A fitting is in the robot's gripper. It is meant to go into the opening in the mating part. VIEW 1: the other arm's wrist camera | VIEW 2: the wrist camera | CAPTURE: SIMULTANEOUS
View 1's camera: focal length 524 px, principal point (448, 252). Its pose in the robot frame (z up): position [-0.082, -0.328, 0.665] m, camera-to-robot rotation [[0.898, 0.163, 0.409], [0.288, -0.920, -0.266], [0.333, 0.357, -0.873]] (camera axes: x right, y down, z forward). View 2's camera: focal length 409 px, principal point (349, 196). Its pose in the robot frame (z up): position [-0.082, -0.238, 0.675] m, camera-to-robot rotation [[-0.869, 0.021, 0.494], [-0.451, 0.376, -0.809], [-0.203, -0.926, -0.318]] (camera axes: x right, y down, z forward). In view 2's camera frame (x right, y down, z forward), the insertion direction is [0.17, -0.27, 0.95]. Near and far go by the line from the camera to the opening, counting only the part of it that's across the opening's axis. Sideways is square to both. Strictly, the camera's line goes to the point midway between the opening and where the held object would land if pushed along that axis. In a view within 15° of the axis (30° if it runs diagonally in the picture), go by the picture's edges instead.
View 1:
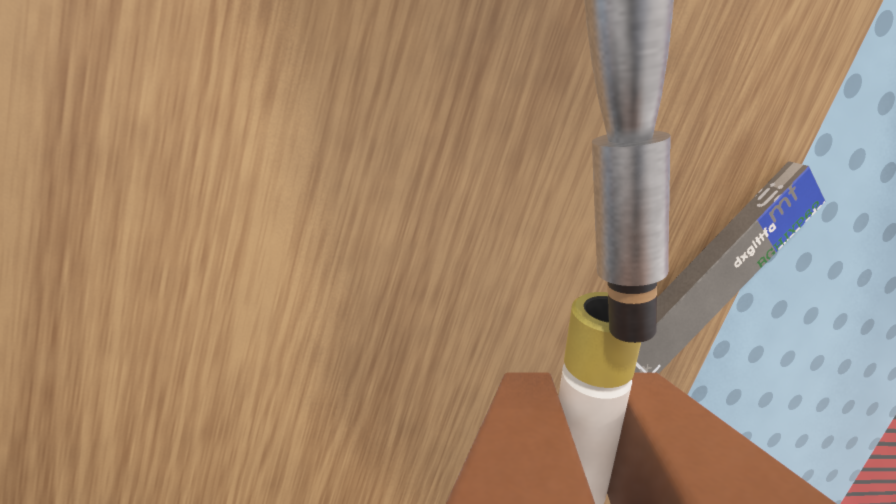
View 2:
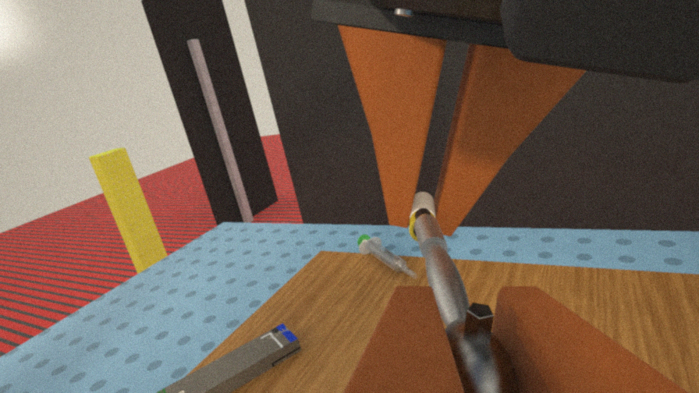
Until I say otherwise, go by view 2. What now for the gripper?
Swing the fitting's rear end 8° to the left and 7° nearer to the camera, pivoting on its tip. Shift the fitting 5.1 mm further from the camera. Then slide it straight in.
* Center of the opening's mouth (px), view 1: (608, 309)
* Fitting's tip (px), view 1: (632, 331)
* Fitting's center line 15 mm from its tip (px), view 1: (630, 195)
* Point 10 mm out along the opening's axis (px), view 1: (623, 229)
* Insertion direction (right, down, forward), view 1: [-0.02, 0.89, 0.46]
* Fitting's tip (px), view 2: (422, 214)
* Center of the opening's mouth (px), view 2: (422, 230)
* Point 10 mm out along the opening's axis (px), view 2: (422, 242)
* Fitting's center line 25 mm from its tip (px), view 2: (437, 258)
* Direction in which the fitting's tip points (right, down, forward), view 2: [0.02, -0.38, 0.93]
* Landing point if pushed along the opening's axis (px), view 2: (422, 214)
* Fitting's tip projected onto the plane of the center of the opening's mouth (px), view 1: (631, 335)

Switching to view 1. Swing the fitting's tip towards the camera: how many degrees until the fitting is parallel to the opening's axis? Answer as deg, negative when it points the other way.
-1
